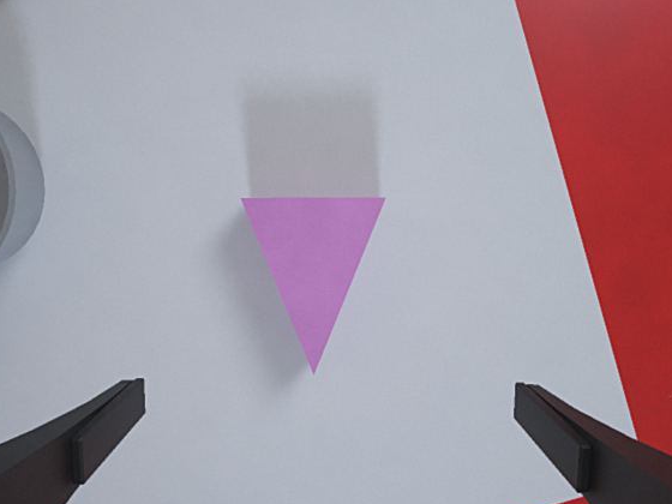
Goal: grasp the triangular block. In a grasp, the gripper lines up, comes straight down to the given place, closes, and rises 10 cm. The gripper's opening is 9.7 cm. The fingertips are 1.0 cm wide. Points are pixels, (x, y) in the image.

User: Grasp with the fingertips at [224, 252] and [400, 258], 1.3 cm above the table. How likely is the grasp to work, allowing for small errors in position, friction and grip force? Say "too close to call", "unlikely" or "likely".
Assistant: likely
